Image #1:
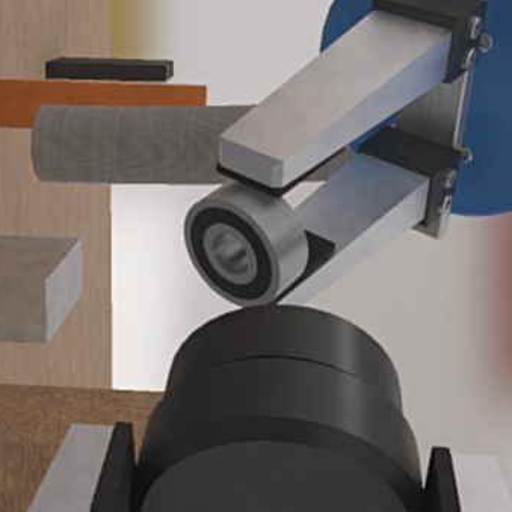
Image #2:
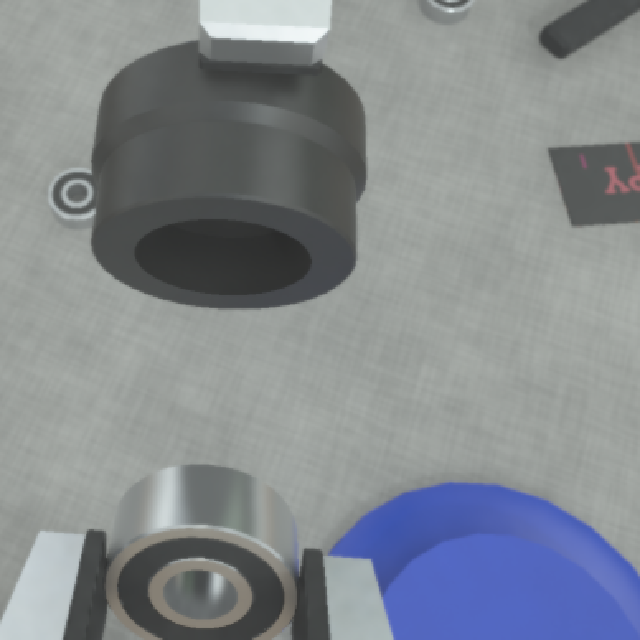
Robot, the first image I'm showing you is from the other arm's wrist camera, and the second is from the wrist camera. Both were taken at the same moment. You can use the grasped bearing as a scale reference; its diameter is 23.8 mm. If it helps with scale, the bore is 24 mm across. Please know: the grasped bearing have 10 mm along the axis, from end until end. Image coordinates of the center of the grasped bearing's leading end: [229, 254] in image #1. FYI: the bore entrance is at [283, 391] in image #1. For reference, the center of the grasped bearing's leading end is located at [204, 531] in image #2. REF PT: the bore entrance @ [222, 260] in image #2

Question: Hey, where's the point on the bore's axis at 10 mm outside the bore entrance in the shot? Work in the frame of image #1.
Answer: [285, 345]

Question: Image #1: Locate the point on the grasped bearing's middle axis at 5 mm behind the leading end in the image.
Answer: [245, 241]

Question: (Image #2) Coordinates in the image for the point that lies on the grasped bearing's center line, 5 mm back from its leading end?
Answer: [202, 563]

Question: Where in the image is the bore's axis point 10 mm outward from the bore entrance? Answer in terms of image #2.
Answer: [218, 330]

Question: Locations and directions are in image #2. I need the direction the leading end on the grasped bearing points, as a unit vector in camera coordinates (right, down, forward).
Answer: [0.08, -0.49, 0.87]

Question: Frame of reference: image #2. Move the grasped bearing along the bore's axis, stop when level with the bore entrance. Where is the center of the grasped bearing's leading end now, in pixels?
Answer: [219, 294]

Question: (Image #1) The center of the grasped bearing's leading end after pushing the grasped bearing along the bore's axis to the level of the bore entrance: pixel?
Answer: [207, 386]

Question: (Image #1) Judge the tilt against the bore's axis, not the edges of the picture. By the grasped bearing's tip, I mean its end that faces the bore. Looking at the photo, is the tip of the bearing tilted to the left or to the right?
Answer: To the left.

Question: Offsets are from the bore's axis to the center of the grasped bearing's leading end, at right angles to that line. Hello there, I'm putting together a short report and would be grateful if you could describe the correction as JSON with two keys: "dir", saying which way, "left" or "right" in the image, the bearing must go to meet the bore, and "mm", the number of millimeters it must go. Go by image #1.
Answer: {"dir": "right", "mm": 11.7}

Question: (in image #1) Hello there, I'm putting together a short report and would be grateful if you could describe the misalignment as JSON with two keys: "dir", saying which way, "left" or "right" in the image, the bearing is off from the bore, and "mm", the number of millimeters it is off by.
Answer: {"dir": "left", "mm": 11.7}
